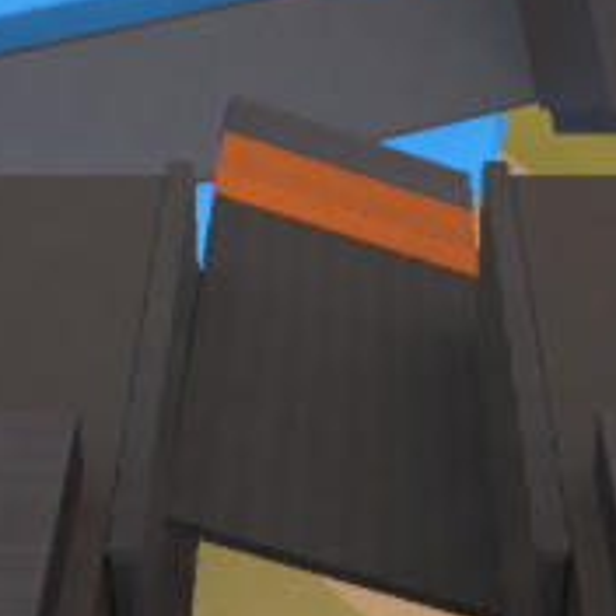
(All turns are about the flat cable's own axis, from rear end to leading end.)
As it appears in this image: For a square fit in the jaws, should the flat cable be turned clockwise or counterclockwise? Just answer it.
counterclockwise
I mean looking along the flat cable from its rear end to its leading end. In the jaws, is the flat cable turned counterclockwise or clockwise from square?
clockwise
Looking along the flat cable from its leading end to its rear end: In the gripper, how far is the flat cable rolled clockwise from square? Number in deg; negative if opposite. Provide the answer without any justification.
-19.6
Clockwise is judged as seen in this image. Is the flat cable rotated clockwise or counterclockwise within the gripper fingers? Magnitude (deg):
clockwise, 19.6°
